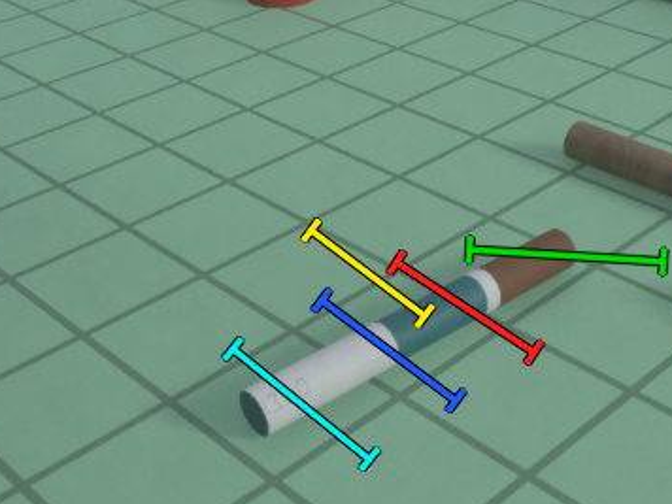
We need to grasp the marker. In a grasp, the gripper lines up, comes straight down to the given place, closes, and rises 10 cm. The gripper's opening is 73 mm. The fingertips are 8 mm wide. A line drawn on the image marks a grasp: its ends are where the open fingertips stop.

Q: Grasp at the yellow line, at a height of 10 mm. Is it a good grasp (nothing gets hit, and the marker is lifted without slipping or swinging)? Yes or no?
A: No
